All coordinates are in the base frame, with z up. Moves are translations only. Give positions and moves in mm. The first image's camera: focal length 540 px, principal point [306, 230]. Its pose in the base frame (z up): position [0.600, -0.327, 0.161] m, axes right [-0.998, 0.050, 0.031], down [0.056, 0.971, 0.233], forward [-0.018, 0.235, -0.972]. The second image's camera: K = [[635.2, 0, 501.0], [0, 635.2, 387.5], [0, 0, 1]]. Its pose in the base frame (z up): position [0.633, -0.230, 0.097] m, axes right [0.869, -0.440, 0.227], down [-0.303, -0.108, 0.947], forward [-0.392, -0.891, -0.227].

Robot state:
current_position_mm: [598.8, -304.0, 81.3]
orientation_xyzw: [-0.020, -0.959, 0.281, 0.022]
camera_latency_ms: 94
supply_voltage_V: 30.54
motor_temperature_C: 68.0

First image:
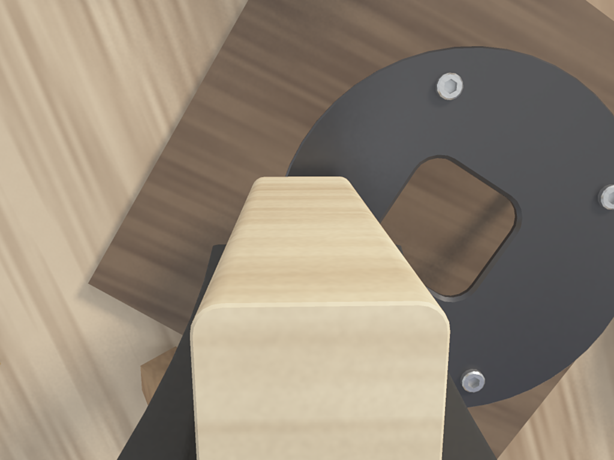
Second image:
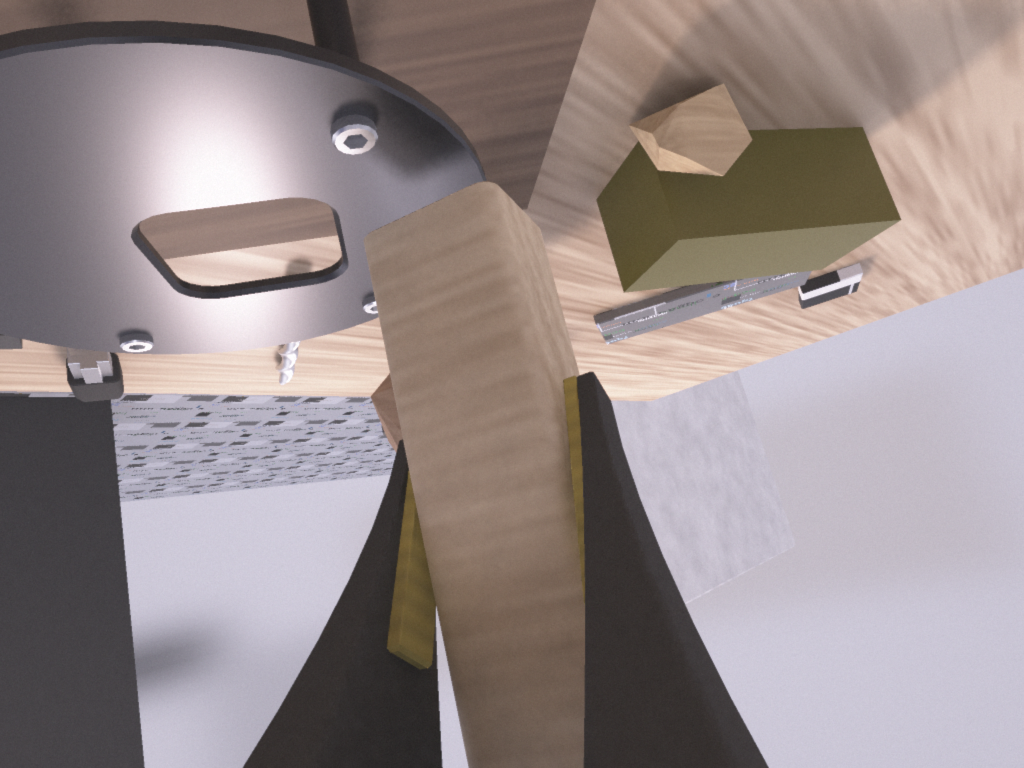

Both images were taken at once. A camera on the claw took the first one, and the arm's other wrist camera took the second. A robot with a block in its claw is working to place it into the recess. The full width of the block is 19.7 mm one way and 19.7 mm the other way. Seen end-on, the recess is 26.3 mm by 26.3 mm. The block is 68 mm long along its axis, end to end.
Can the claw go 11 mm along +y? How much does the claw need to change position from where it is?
[0.0, 11.0, 0.0]
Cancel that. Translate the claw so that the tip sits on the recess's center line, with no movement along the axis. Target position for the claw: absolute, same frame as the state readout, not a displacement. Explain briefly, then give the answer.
Now at [598.8, -304.0, 81.3]
Move by [-31.9, 5.2, 0.0]
x: 598.8 - 31.9 = 566.9
y: -304.0 + 5.2 = -298.8
z: 81.3 + 0.0 = 81.3
So: [566.9, -298.8, 81.3]
